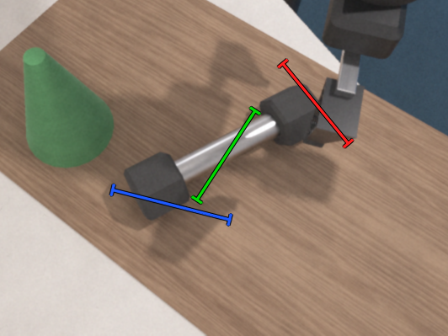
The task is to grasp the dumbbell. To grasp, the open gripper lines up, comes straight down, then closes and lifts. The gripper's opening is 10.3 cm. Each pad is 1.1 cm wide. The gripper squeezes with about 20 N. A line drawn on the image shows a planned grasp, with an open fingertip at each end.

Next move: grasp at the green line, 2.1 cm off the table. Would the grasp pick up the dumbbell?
No.
